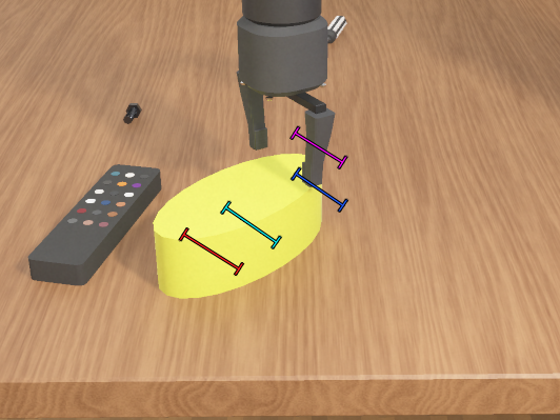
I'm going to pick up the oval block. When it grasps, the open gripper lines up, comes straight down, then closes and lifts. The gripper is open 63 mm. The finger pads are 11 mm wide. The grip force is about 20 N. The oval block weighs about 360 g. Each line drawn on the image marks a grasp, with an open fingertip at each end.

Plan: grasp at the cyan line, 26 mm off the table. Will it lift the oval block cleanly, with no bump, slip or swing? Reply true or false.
false
